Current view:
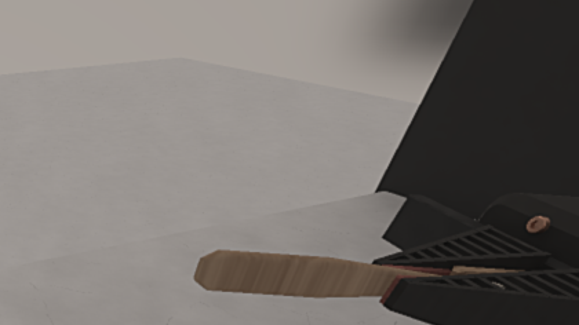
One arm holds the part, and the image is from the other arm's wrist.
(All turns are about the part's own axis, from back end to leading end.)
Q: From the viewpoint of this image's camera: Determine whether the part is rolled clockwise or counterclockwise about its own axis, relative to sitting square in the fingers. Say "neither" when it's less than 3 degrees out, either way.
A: Counterclockwise

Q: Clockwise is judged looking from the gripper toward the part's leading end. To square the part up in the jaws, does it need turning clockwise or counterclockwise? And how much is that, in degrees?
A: Counterclockwise, 7.9 degrees

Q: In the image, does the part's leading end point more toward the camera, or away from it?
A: Toward

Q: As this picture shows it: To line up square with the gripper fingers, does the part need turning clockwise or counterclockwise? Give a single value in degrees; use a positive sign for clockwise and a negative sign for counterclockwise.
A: 7.9

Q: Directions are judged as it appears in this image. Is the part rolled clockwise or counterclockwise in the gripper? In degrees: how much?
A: Counterclockwise, 7.9 degrees
